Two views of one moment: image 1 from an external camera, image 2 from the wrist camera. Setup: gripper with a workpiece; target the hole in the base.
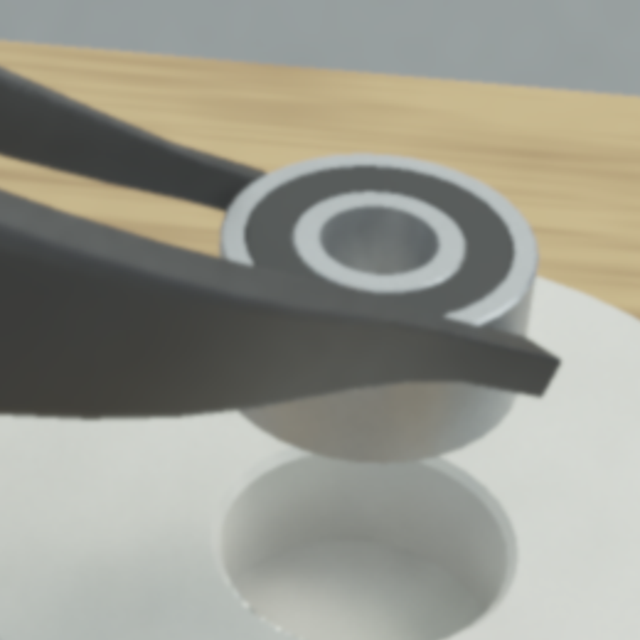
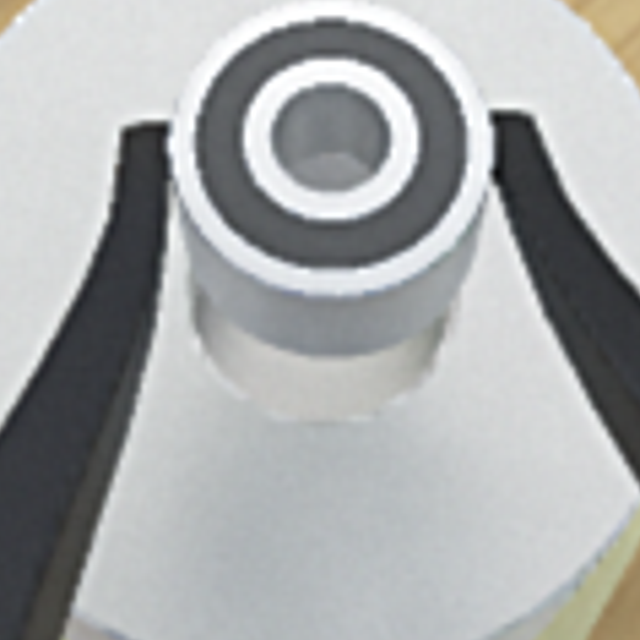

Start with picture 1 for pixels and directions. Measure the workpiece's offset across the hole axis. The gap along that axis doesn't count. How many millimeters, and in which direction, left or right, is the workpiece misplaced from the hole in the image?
2 mm, left
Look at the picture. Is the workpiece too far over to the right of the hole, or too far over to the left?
left
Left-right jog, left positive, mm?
-2 mm
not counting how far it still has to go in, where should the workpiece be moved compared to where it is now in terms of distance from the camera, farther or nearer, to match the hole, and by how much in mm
farther, 2 mm
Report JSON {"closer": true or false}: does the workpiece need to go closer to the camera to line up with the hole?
{"closer": false}
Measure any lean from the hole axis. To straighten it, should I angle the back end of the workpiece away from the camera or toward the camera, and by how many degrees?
Toward the camera, 2 degrees
